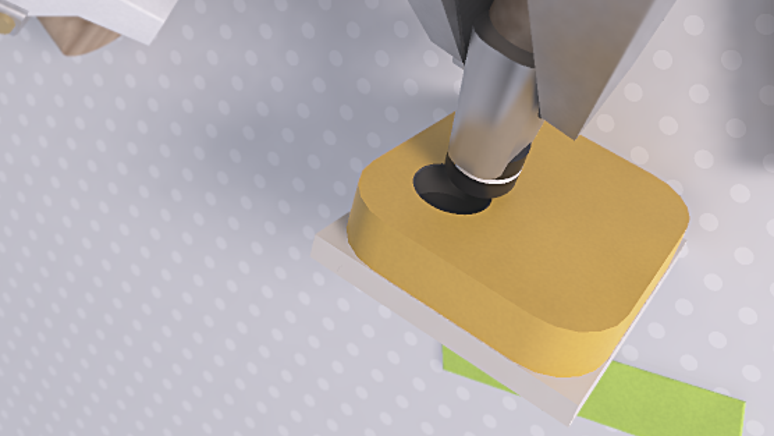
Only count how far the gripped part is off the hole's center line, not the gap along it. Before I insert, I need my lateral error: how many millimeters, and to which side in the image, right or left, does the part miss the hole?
3.7 mm, right

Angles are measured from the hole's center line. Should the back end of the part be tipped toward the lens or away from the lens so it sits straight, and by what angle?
Away from the lens, 9°

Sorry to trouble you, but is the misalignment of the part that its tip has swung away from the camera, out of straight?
Yes

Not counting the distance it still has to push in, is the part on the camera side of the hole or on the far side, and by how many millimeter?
On the far side, 5.2 mm.

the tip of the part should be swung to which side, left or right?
right

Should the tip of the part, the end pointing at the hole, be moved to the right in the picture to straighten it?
Yes
